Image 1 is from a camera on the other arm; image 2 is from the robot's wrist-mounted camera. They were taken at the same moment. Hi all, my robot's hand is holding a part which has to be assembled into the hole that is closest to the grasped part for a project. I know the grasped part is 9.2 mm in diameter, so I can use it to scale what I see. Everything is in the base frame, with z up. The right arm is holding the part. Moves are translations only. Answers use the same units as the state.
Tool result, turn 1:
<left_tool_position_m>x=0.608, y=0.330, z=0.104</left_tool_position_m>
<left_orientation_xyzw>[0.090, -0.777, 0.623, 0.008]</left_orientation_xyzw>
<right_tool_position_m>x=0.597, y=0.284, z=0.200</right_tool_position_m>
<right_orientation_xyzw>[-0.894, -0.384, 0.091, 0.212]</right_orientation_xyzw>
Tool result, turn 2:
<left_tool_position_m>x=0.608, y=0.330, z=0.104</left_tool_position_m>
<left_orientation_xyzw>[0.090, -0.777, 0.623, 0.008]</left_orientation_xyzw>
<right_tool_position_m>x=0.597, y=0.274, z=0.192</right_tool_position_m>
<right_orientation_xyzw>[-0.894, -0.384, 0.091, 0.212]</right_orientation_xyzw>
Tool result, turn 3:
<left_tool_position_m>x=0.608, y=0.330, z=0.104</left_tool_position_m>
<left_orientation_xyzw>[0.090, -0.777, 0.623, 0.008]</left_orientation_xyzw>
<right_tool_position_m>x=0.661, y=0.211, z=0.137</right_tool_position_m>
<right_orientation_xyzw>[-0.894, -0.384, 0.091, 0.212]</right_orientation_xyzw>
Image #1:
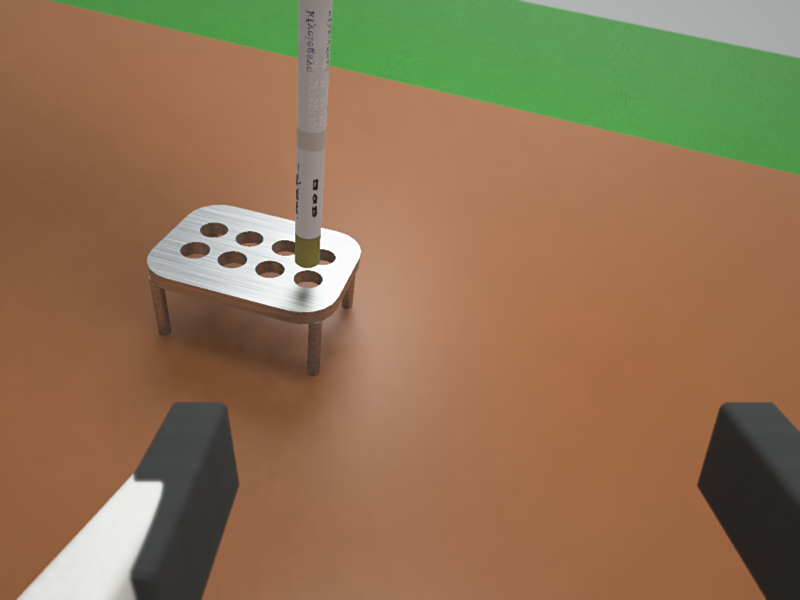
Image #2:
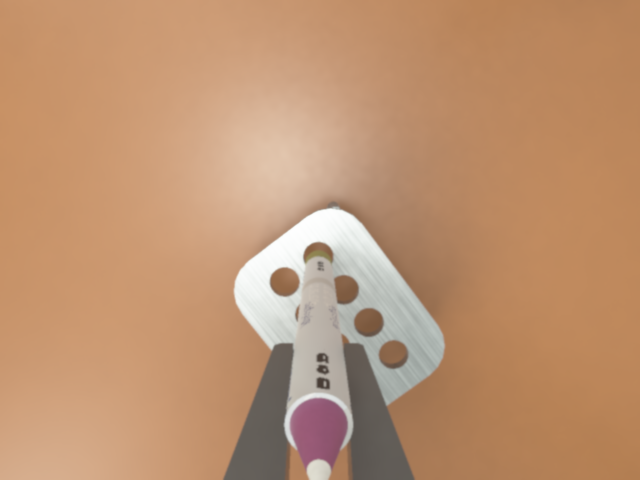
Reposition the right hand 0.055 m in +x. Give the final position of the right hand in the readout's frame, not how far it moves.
x=0.716, y=0.211, z=0.137
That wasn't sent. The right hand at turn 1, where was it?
x=0.597, y=0.284, z=0.200
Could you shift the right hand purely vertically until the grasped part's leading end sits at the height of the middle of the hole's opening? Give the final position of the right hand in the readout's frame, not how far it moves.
x=0.661, y=0.211, z=0.130
